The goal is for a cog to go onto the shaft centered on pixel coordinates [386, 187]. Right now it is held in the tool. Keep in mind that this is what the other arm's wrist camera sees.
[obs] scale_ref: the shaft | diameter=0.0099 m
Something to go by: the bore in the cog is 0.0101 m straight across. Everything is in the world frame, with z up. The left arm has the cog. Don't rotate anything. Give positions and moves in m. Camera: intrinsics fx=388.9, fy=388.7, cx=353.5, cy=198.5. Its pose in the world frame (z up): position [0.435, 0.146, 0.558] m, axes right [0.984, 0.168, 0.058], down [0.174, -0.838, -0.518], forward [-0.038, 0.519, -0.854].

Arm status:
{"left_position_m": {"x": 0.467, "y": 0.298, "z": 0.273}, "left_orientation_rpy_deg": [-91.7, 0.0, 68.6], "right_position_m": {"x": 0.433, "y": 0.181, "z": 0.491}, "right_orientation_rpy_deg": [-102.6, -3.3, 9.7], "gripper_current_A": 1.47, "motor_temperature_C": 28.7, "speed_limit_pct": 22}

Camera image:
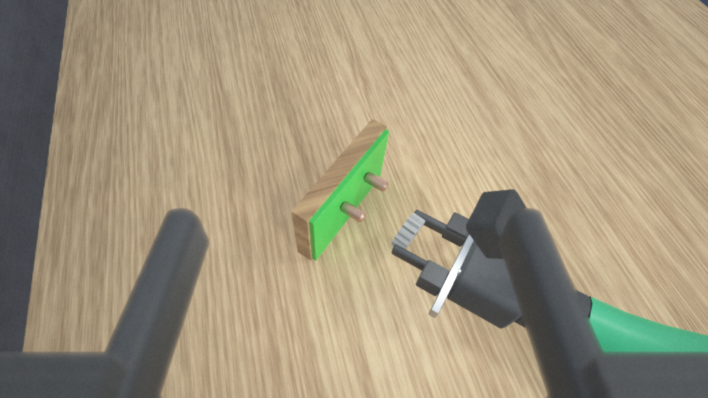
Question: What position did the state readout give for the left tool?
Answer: {"x": 0.467, "y": 0.298, "z": 0.273}
